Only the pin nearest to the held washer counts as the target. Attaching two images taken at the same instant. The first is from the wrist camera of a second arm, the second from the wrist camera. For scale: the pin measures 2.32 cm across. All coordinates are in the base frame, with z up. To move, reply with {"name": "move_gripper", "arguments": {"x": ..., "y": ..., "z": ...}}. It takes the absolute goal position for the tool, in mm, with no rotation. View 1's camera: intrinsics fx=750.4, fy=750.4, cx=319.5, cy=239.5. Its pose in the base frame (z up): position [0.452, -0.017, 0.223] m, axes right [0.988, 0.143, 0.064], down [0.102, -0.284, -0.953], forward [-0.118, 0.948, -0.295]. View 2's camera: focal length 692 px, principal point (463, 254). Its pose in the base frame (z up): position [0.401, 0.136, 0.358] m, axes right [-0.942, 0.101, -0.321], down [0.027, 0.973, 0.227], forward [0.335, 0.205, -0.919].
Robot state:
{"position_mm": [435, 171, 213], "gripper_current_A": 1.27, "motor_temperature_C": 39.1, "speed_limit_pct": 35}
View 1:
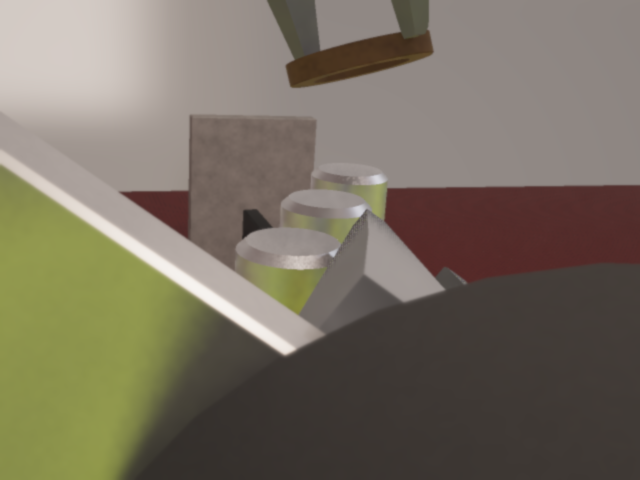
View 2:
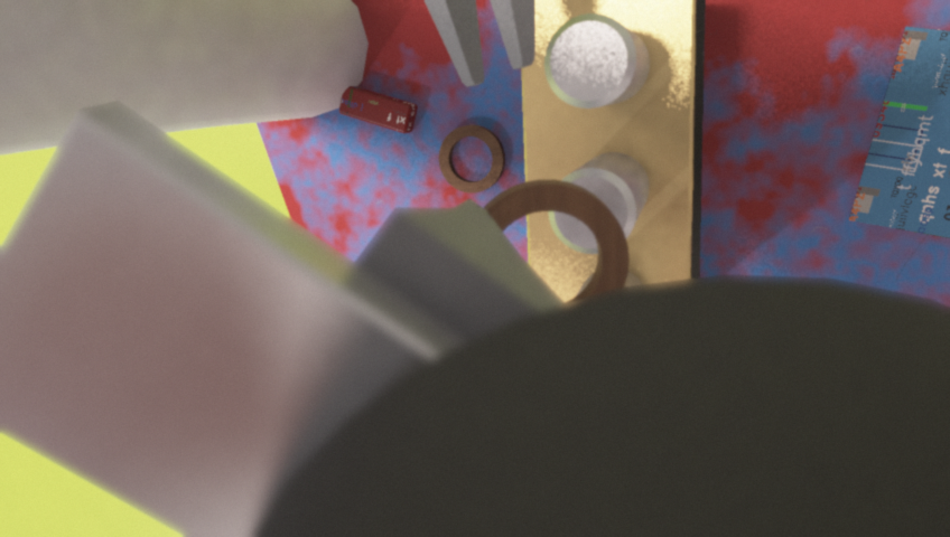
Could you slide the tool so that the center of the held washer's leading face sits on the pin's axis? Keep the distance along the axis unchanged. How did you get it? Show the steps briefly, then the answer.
Now at [435, 171, 213]
Move by [-6, -4, 0]
x: 435 - 6 = 429
y: 171 - 4 = 167
z: 213 + 0 = 213
So: {"name": "move_gripper", "arguments": {"x": 429, "y": 167, "z": 213}}

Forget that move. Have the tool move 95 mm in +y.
{"name": "move_gripper", "arguments": {"x": 435, "y": 266, "z": 213}}
